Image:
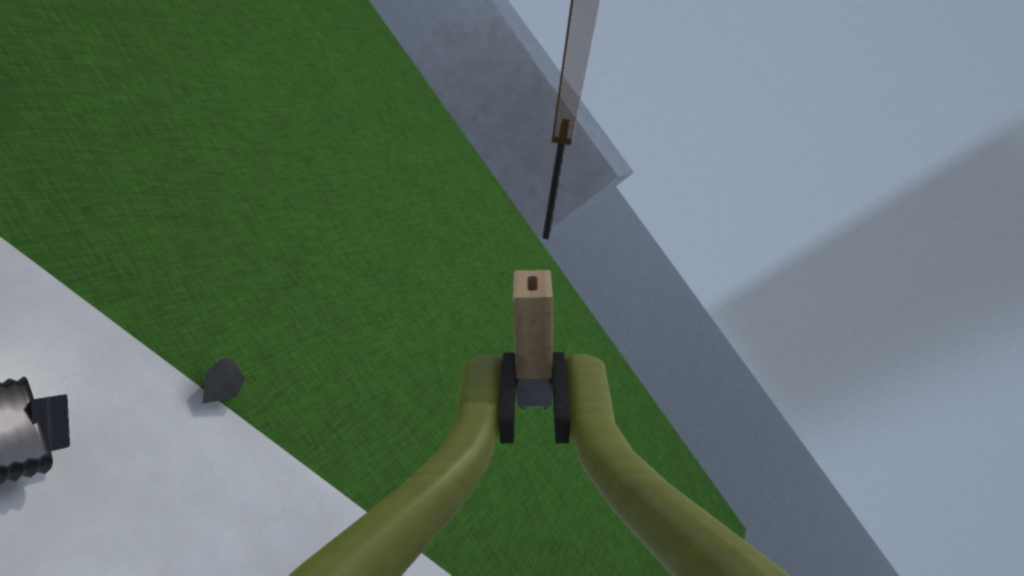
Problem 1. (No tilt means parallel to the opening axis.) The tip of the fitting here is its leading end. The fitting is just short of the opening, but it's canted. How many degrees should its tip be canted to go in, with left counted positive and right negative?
-9°
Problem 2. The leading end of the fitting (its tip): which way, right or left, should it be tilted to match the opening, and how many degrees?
Right, 9°
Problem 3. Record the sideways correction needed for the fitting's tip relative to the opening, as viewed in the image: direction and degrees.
Right, 9°
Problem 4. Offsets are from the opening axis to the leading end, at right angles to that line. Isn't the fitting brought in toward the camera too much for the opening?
Yes
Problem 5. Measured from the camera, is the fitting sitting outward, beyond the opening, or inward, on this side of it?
Inward
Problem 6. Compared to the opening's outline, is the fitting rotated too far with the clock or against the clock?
with
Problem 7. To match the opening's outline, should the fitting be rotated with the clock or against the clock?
against
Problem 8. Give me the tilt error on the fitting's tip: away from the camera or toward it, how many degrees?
Toward the camera, 4°
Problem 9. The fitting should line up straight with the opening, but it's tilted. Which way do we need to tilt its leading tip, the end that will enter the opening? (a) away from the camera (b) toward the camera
a
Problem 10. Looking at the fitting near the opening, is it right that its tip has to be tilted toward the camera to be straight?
No
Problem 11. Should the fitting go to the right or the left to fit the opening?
It should go to the left.
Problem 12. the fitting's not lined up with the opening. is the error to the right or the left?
to the right
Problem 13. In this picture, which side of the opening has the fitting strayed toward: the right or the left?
It has strayed toward the right.
